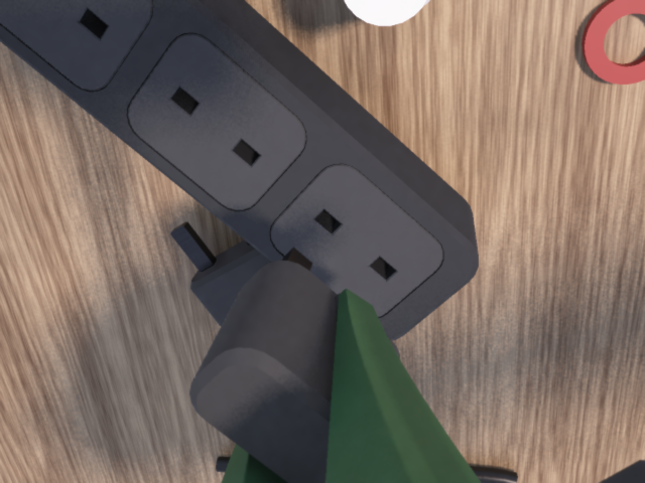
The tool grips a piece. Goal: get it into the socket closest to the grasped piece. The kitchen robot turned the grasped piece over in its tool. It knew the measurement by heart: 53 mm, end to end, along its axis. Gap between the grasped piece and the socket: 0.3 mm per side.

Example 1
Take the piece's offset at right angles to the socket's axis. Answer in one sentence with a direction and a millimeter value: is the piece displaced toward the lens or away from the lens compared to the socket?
It is displaced 3.2 mm toward the lens.
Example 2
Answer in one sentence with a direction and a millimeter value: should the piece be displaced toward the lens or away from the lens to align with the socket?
It should be displaced 3.2 mm away from the lens.
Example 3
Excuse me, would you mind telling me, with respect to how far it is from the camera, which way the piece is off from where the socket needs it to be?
Too near the camera
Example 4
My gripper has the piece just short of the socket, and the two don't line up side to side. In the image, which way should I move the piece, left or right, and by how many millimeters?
Right, 3.6 mm
